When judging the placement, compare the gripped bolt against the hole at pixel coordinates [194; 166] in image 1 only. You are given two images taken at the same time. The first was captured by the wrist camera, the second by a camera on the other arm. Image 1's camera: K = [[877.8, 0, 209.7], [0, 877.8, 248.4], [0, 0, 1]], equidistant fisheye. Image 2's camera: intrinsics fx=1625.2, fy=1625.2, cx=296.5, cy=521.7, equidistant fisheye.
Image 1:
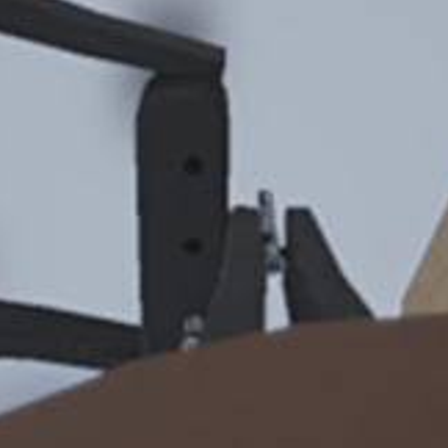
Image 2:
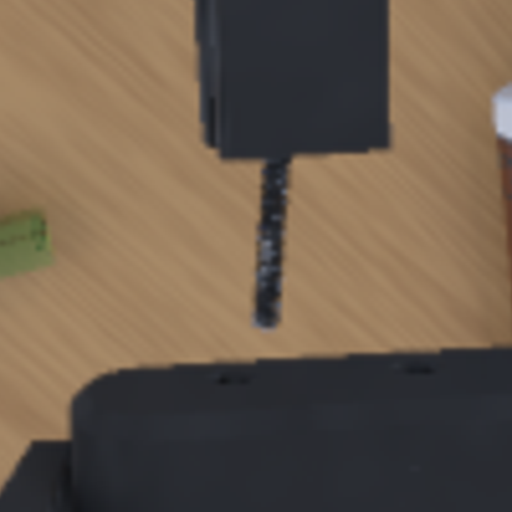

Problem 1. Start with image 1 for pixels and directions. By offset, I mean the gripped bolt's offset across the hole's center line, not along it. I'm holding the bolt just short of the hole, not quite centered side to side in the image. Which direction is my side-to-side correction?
Leftward.

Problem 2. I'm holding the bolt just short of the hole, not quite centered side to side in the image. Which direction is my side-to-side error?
Rightward.

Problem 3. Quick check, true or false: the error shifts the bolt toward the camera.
False

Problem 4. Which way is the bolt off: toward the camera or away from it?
Away from the camera, 6 mm.

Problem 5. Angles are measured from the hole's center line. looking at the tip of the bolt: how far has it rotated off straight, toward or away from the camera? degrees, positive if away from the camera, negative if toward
-4°

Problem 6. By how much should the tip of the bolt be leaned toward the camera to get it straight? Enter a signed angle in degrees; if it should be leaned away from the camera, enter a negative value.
-4°
